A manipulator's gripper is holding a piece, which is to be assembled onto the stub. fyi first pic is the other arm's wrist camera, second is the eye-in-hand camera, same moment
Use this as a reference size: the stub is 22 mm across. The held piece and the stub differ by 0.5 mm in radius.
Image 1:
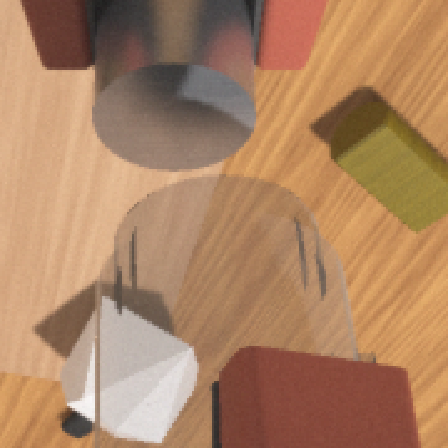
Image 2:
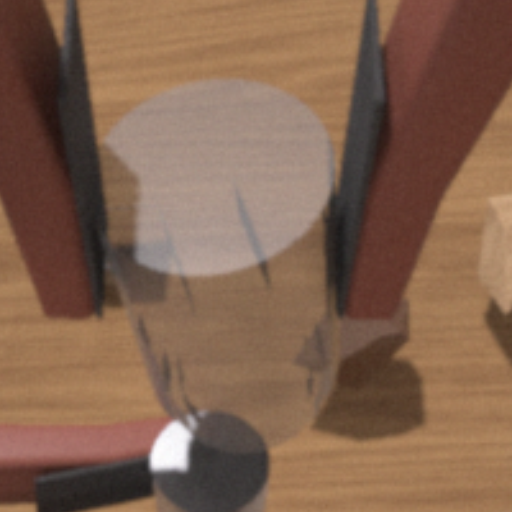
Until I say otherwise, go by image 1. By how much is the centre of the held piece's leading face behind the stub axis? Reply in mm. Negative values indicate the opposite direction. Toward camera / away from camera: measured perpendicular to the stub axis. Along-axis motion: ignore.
9

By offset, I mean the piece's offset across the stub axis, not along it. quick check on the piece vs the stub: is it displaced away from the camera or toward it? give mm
away from the camera, 9 mm

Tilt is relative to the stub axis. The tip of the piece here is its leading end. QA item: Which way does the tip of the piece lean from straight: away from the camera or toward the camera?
The tip leans 6.7° away from the camera.

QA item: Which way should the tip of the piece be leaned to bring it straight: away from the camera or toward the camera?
The tip should be leaned 6.7° toward the camera.

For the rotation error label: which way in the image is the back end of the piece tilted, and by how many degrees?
Right, 2.2°

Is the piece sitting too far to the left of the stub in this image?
No

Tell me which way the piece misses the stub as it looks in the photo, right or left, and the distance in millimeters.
Right, 5 millimeters
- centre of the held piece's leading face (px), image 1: [216, 244]
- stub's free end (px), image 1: [174, 120]
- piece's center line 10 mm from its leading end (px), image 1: [221, 304]
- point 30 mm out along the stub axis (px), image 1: [174, 316]
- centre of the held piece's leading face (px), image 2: [247, 384]
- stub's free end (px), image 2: [210, 462]
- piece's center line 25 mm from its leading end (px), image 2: [232, 297]
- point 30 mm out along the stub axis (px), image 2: [210, 373]
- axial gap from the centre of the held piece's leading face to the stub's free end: 14 mm
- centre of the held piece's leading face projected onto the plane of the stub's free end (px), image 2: [245, 424]
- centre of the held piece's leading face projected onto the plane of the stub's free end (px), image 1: [214, 160]

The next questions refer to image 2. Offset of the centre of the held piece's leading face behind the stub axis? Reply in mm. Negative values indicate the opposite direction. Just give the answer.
8

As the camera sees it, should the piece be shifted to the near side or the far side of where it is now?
the near side
